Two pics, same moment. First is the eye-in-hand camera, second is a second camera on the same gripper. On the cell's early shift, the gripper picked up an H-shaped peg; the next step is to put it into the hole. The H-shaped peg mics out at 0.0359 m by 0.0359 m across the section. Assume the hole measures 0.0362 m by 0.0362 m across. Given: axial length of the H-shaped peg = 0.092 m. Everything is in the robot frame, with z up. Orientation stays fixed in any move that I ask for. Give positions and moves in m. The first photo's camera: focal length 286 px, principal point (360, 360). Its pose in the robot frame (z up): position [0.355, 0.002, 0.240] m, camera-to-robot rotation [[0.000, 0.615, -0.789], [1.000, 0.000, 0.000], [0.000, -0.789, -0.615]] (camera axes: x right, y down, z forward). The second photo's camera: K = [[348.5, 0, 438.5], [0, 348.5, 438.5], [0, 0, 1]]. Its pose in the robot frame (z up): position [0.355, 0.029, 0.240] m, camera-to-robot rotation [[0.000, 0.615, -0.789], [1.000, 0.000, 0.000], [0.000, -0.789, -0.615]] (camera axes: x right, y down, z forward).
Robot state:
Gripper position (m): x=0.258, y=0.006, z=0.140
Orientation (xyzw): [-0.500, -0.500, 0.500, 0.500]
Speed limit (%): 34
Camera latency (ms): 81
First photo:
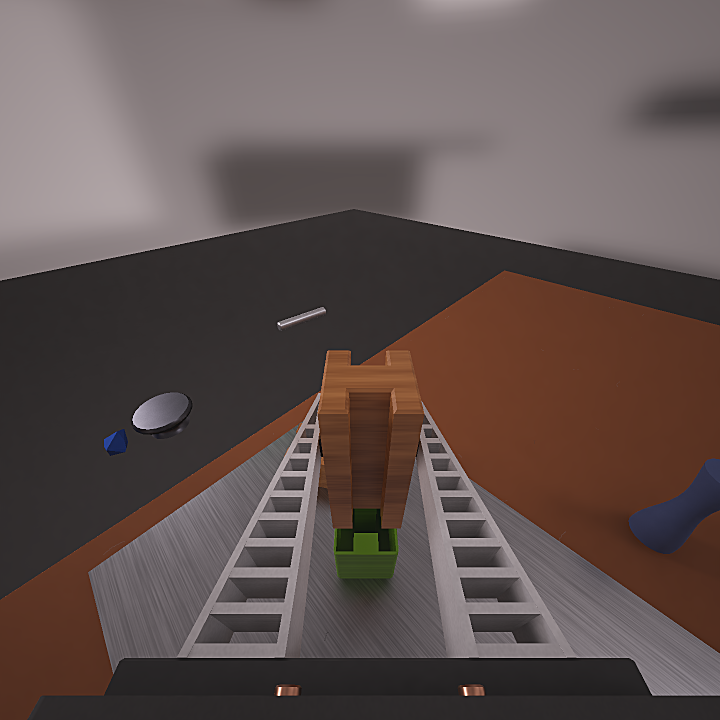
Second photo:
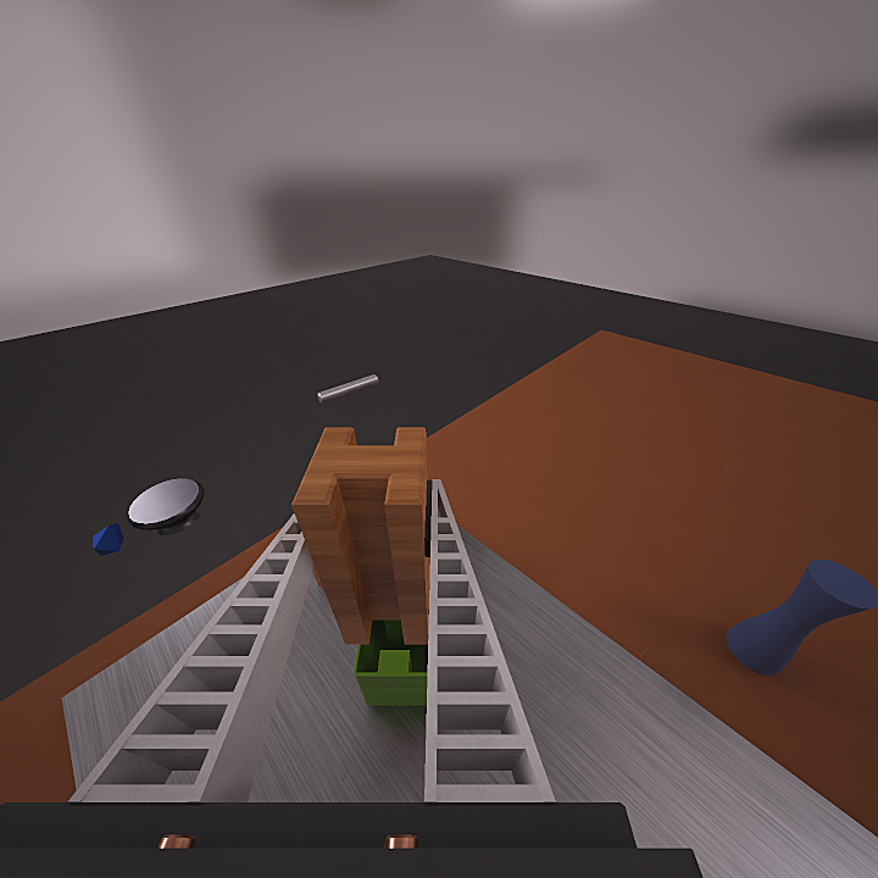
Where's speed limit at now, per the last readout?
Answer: 34%
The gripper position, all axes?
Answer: x=0.258, y=0.006, z=0.140
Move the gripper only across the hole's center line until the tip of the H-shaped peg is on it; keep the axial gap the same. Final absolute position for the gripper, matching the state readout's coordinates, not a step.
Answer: x=0.258, y=0.006, z=0.140
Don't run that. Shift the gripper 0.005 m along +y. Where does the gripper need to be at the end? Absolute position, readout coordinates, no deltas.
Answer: x=0.258, y=0.011, z=0.140
